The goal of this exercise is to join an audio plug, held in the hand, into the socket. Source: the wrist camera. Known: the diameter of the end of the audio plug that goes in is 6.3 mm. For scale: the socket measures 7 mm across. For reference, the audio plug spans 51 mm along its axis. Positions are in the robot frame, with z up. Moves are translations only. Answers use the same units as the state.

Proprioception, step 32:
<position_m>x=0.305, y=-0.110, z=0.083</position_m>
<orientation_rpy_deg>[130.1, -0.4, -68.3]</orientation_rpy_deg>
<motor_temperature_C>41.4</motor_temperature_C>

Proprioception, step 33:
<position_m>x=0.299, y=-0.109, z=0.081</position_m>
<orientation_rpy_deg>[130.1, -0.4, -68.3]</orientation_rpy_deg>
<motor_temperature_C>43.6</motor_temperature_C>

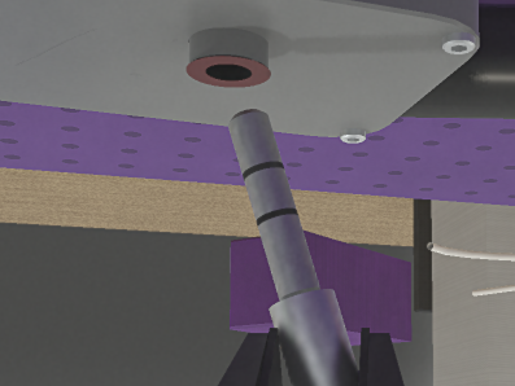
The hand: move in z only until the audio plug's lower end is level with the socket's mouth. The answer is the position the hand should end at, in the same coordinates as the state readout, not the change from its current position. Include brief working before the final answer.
Now at x=0.299, y=-0.109, z=0.081
Move by x=0.000, y=0.000, z=-0.006
x: 0.299 + 0.000 = 0.299
y: -0.109 + 0.000 = -0.109
z: 0.081 - 0.006 = 0.075
Final answer: x=0.299, y=-0.109, z=0.075
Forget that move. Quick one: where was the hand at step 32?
x=0.305, y=-0.110, z=0.083
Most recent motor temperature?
43.6 C
